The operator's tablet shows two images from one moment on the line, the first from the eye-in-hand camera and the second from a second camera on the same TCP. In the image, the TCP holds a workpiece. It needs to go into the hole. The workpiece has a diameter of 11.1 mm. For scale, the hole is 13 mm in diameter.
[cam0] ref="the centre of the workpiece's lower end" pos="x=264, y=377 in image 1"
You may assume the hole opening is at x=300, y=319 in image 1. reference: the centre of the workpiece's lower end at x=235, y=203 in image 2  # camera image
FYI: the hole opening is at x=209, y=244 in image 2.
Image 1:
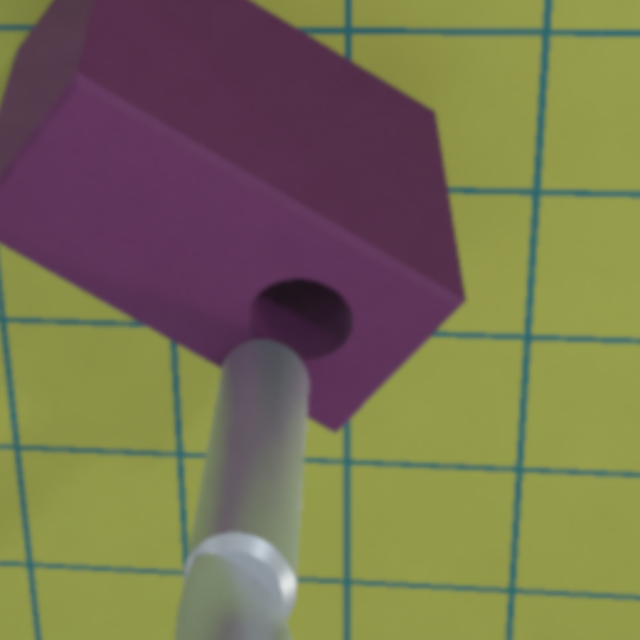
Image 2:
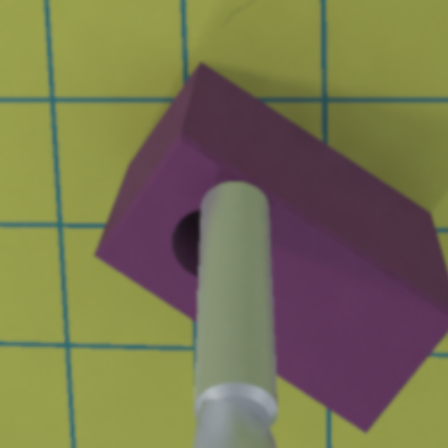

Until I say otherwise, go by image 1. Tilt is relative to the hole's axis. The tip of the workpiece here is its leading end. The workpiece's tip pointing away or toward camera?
away
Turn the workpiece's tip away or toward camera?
toward
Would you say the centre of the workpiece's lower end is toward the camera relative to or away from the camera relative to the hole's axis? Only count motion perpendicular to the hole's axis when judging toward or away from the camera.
away
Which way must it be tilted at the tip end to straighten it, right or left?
left
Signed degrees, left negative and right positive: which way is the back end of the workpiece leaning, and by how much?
-3°
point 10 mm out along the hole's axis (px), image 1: x=301, y=382
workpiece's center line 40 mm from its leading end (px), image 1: x=239, y=588
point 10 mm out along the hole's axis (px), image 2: x=205, y=274
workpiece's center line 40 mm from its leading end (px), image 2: x=236, y=413
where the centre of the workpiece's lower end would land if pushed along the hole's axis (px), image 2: x=235, y=199
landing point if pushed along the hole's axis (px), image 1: x=265, y=368
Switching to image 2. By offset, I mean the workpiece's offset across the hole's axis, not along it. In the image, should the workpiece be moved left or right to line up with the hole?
Left
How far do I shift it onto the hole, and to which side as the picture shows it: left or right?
3 mm to the left
